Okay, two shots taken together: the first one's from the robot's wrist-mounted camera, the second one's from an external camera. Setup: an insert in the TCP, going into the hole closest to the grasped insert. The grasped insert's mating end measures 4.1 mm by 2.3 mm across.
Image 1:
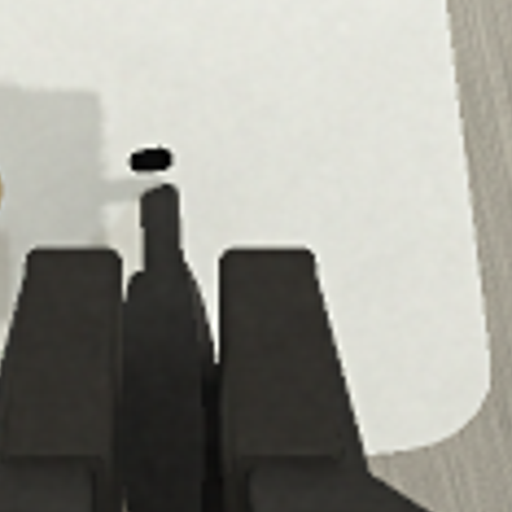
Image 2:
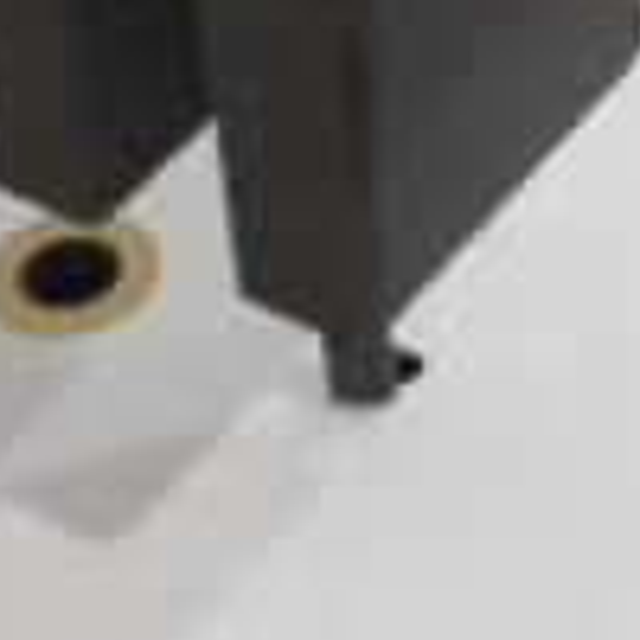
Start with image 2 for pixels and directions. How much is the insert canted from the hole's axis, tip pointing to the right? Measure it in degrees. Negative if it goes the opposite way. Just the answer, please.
1
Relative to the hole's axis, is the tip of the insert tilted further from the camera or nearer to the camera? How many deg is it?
Unclear from this view: somewhere between 15° nearer and 17° further. A closer look or another angle would help.
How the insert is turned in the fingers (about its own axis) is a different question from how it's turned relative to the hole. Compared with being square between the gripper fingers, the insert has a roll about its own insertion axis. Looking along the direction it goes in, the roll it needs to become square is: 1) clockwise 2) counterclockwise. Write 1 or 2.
1
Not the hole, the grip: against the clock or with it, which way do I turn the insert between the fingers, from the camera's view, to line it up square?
with
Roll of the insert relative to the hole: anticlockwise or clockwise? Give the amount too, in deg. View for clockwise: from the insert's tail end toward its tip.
Can't tell exactly from this view: somewhere between 9° clockwise and 19° anticlockwise. I'd look again from closer, or from another side.
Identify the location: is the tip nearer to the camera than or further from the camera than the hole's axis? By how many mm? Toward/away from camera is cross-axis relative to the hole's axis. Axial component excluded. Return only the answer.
3.1 mm nearer
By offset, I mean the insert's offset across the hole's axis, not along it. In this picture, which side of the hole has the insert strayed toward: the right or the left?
It has strayed toward the left.
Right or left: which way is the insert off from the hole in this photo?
It's off to the left.
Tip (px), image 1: (159, 195)
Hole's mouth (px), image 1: (151, 160)
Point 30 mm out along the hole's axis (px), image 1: (147, 354)
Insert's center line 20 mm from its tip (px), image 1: (166, 331)
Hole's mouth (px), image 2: (387, 363)
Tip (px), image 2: (363, 391)
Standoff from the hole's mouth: 1.2 mm
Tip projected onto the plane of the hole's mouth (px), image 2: (365, 405)
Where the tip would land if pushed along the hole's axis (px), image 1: (159, 188)
